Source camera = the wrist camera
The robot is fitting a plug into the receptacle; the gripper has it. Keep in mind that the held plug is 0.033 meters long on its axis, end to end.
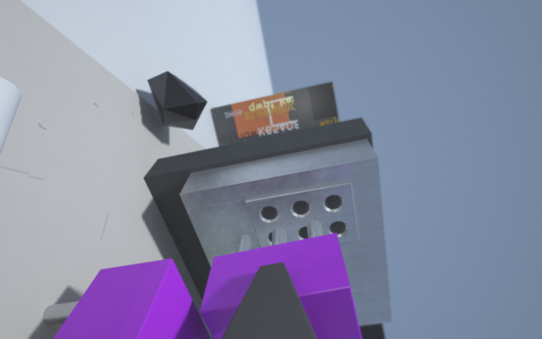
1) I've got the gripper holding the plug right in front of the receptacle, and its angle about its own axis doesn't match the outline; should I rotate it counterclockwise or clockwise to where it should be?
Rotate it 2° clockwise.

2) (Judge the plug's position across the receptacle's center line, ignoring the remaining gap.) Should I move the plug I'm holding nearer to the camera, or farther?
I should move it nearer.

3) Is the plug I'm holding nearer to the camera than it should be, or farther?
It's farther than it should be.

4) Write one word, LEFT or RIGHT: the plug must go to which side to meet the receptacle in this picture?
RIGHT

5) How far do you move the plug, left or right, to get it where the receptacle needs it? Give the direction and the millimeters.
8 mm right

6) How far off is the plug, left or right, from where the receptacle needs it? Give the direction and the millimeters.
8 mm left
